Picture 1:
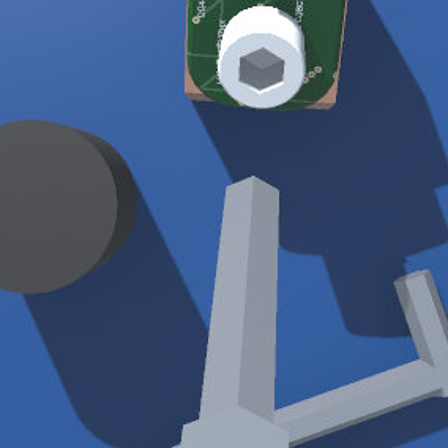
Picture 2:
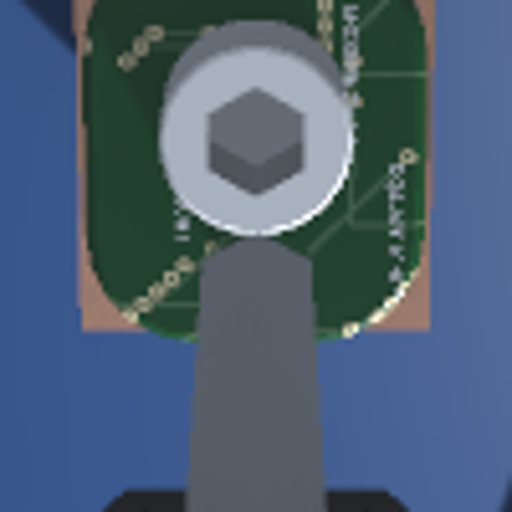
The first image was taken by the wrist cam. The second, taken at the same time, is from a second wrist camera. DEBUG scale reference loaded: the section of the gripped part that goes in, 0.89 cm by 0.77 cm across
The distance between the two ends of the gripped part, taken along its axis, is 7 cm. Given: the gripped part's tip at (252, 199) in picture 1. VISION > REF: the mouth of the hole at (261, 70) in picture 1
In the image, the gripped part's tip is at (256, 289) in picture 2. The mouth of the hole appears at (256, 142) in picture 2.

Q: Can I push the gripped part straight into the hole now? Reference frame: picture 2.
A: Yes. It's lined up and straight, so slide it straight in.
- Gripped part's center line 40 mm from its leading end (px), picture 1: (237, 408)
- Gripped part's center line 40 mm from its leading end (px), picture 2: (256, 488)
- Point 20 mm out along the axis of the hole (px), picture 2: (256, 203)
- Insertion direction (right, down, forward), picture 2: [0.00, -0.30, 0.96]
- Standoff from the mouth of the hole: 43 mm
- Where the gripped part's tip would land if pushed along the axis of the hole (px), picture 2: (256, 143)
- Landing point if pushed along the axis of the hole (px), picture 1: (261, 70)
